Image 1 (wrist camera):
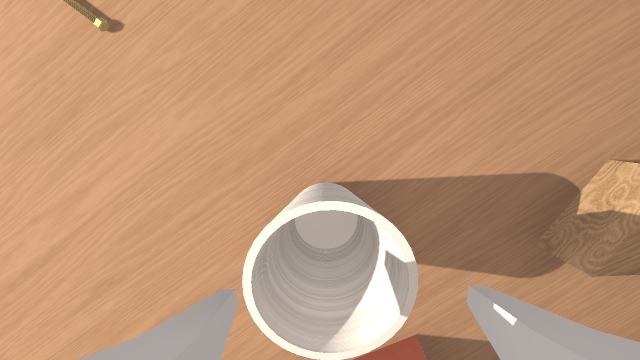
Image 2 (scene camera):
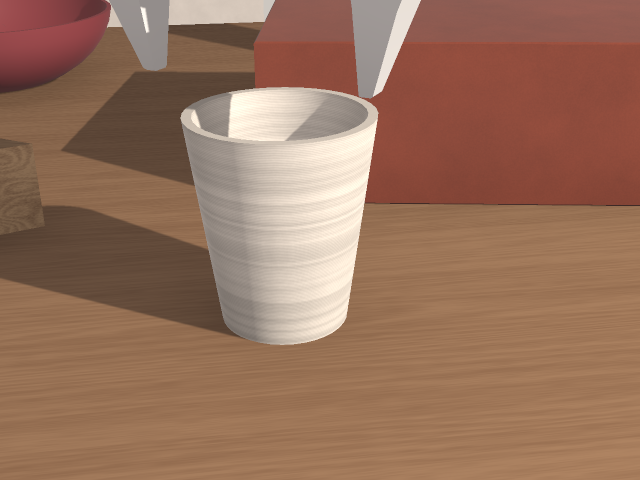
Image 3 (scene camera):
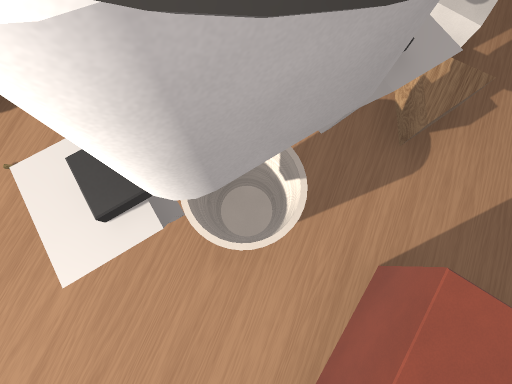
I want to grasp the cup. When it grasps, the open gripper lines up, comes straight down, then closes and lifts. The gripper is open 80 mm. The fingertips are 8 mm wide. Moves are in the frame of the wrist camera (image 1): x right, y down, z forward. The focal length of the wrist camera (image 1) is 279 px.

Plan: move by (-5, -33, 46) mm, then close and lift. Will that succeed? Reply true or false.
true

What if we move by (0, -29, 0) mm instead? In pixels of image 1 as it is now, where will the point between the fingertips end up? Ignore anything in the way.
(351, 213)

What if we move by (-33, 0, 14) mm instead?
(264, 281)
